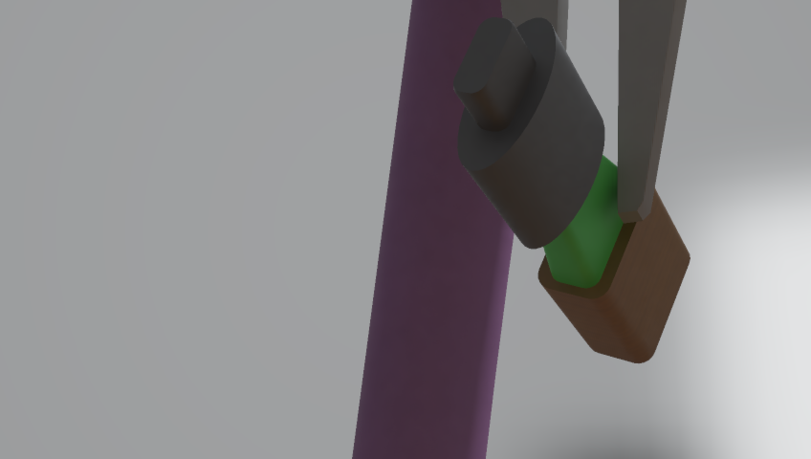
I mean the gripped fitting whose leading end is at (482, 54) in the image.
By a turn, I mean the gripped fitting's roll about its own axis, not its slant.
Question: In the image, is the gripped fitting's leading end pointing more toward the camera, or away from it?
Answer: Toward
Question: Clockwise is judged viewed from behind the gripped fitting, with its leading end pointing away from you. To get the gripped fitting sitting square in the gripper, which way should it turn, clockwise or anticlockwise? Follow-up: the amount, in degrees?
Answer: 20.6° clockwise
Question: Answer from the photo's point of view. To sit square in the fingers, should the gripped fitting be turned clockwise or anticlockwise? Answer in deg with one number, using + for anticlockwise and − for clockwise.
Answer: 20.6
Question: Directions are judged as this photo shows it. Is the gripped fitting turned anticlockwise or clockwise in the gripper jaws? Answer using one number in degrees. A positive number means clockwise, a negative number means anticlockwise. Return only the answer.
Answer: 20.6
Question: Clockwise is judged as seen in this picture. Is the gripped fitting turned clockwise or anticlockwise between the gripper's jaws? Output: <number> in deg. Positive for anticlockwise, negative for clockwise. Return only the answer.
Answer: -20.6
